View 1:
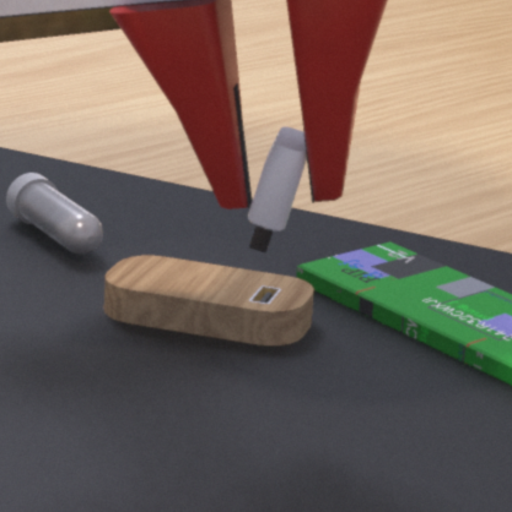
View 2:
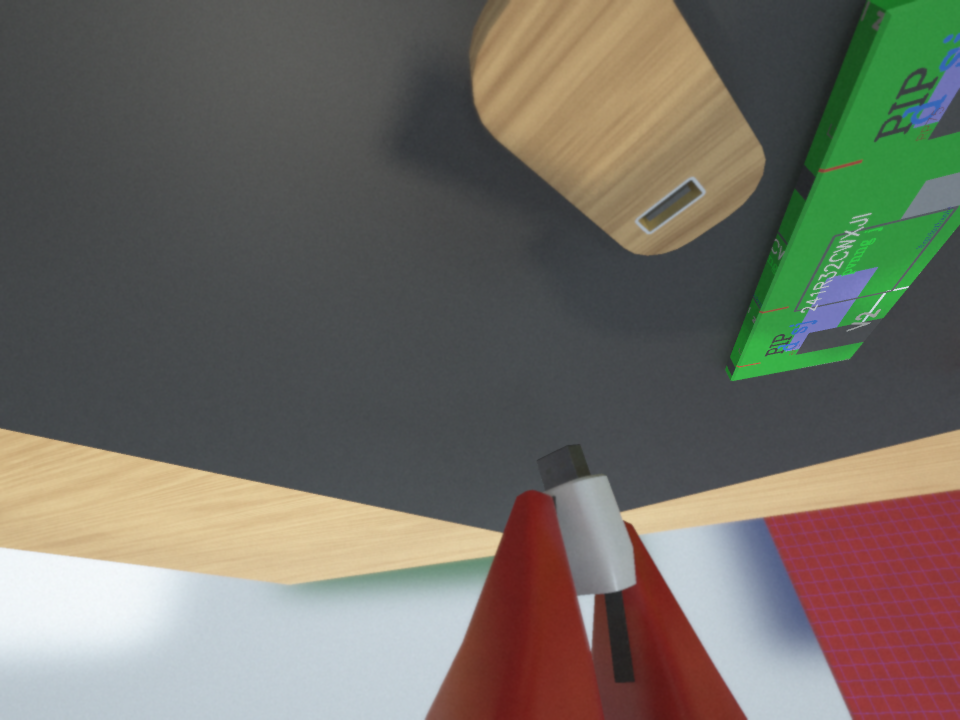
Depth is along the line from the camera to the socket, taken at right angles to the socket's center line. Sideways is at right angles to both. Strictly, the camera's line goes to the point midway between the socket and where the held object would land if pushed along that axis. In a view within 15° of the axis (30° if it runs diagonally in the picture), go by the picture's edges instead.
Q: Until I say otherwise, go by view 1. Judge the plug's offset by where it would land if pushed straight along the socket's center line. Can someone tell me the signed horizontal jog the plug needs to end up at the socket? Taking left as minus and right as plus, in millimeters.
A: +2.1 mm

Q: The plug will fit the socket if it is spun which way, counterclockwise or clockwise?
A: clockwise

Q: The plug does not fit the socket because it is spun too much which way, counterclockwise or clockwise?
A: counterclockwise

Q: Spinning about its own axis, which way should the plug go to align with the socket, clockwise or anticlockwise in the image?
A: It should go clockwise.

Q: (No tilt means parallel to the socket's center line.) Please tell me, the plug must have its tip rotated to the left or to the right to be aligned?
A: To the right.

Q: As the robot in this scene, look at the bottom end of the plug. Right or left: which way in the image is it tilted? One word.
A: left

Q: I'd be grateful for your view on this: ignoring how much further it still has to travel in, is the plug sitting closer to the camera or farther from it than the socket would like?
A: closer

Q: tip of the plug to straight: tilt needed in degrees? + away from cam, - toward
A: -4.4°

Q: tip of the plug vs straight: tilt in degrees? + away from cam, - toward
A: +4.4°
